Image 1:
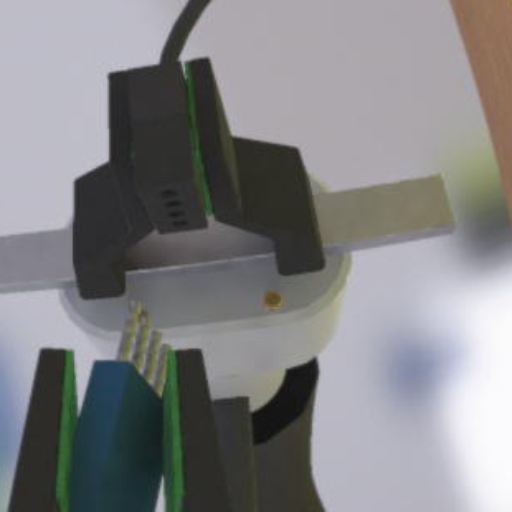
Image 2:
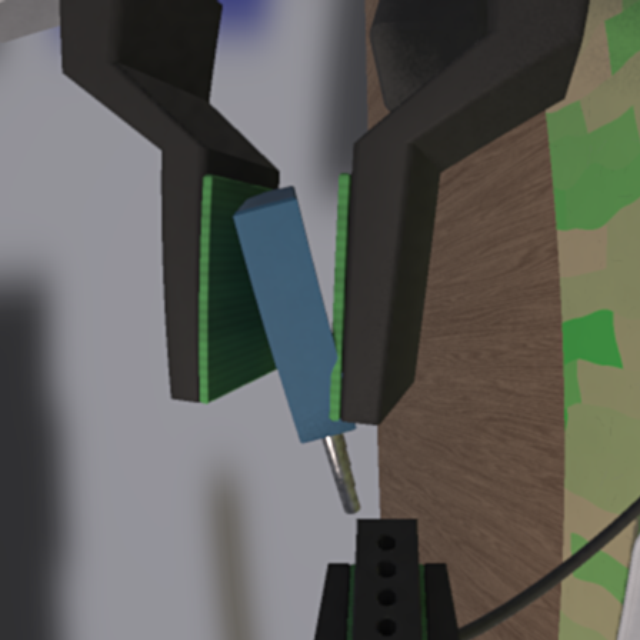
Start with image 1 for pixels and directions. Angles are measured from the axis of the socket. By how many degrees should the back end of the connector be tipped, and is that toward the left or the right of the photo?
14°, toward the right.

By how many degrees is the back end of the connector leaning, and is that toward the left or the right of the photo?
14°, toward the left.

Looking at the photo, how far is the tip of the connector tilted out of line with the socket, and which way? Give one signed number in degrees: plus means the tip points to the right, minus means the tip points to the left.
14°

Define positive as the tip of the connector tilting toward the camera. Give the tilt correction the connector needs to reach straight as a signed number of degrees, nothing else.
15

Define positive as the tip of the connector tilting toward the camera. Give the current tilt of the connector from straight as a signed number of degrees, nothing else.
-15

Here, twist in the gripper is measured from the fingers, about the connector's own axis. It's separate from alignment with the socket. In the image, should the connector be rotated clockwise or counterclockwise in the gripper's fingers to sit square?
clockwise

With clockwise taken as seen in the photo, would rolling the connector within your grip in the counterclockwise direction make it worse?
Yes

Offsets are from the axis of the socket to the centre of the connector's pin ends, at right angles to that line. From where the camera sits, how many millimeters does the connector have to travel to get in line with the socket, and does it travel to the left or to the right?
6 mm, to the right

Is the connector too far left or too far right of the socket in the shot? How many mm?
Left, 6 mm

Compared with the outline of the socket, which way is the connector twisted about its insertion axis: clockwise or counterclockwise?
It's twisted counterclockwise.

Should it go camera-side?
No.

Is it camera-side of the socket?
Yes.
